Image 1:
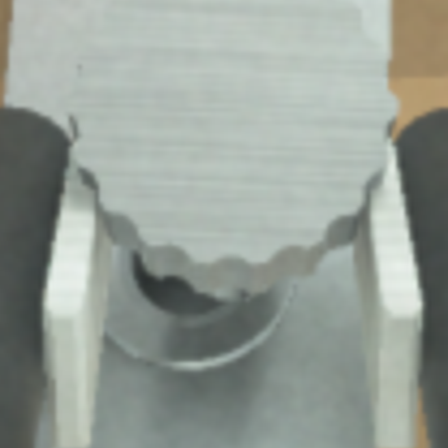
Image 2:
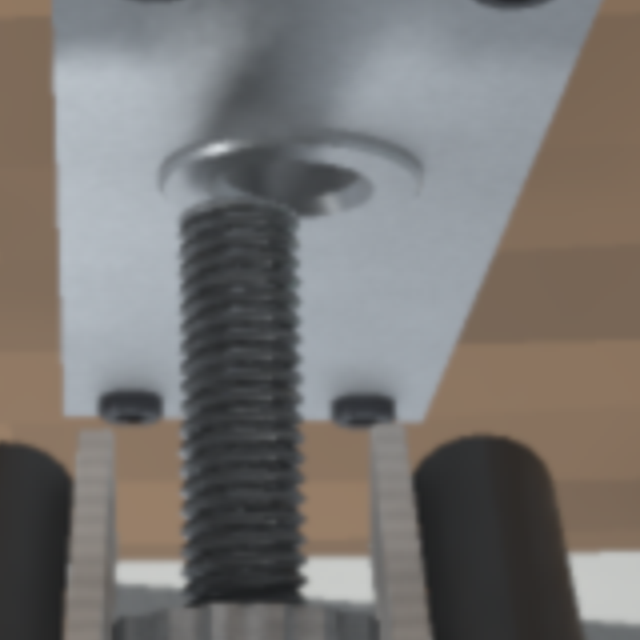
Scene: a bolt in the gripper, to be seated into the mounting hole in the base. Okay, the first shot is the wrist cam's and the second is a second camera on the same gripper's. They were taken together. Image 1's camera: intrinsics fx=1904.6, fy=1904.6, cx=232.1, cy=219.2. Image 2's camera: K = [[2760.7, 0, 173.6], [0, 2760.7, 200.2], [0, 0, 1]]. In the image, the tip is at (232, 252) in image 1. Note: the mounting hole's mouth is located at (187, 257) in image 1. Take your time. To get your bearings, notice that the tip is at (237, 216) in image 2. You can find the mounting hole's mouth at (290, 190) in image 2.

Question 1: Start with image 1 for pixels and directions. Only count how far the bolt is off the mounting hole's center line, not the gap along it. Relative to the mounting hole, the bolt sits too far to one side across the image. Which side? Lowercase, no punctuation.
right
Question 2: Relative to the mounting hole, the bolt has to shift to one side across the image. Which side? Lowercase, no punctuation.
left
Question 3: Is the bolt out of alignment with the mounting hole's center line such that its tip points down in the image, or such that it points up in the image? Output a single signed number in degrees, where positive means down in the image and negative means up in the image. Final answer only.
0
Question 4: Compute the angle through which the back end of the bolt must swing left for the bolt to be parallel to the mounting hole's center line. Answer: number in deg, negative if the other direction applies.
-1
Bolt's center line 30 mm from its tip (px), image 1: (232, 129)
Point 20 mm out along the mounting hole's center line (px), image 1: (186, 182)
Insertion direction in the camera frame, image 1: [-0.02, 0.27, 0.96]
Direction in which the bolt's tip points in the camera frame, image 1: [0.00, 0.26, 0.96]
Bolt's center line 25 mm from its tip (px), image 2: (244, 602)
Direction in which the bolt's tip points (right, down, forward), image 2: [-0.01, -0.94, 0.35]
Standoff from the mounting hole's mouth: 0.002 m
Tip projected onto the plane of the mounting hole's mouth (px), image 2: (237, 190)
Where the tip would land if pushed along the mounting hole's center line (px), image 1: (231, 258)
